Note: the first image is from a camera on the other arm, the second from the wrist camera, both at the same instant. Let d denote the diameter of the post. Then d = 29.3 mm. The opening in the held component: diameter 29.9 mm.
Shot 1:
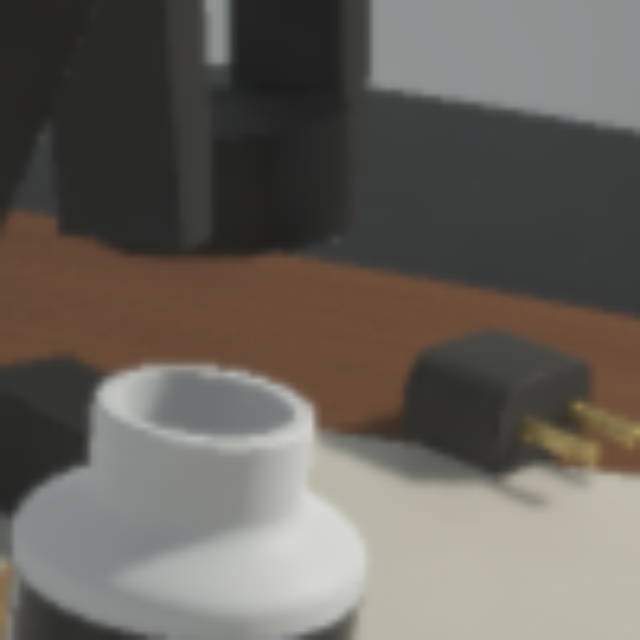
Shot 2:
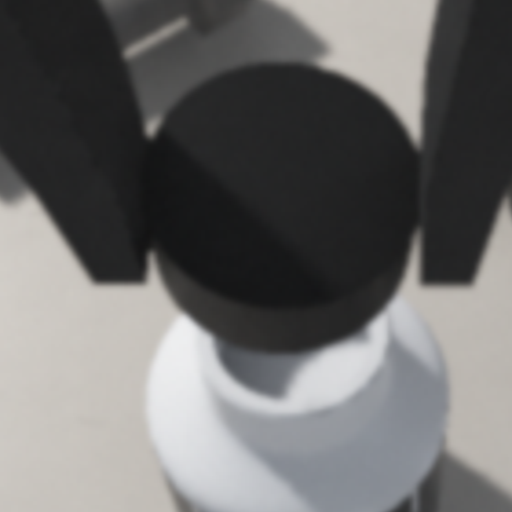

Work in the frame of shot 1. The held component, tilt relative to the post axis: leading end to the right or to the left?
right

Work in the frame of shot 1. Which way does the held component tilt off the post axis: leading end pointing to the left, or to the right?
right
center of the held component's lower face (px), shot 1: (223, 225)
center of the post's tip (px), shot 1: (205, 403)
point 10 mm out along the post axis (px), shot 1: (212, 331)
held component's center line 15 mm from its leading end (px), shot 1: (215, 110)
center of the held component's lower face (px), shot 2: (283, 234)
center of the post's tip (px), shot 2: (293, 328)
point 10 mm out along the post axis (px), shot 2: (289, 292)
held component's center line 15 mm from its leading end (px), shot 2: (283, 180)
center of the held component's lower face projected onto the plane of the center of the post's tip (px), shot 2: (293, 328)
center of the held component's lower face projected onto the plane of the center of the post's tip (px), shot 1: (205, 403)
